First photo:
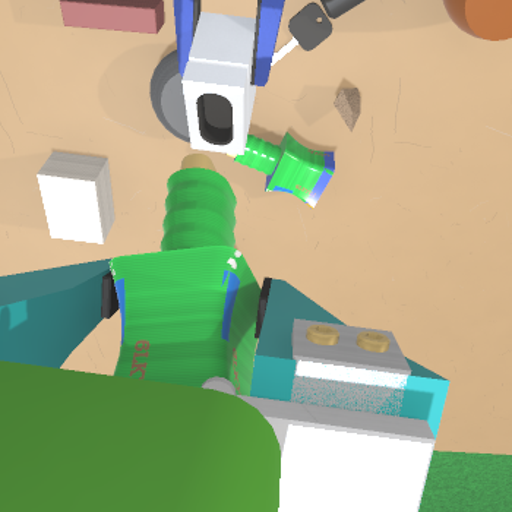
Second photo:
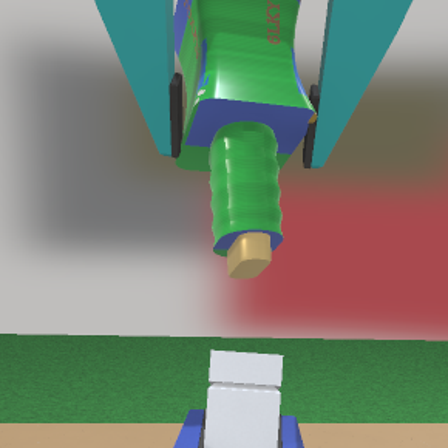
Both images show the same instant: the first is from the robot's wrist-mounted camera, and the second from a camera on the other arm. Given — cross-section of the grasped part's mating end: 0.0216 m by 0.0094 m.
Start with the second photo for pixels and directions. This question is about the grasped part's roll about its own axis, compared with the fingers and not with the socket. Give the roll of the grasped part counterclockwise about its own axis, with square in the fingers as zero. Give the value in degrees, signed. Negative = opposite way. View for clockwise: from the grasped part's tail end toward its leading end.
14.6

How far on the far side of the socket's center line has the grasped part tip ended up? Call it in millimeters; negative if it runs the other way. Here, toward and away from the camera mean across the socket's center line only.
-4

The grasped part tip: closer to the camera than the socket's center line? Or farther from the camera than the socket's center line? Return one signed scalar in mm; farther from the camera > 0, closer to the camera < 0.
-4

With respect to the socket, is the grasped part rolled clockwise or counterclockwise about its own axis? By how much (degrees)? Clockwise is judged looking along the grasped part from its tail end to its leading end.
counterclockwise, 14.7°
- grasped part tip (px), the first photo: (204, 175)
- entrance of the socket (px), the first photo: (215, 120)
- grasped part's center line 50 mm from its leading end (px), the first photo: (194, 321)
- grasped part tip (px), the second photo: (249, 269)
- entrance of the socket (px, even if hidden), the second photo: (246, 360)
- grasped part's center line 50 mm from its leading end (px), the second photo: (239, 109)
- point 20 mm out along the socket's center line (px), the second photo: (251, 295)
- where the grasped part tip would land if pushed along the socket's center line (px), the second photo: (242, 358)
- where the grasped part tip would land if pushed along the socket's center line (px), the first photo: (218, 112)

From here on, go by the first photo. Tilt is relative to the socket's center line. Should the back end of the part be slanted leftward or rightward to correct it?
It should be slanted leftward.
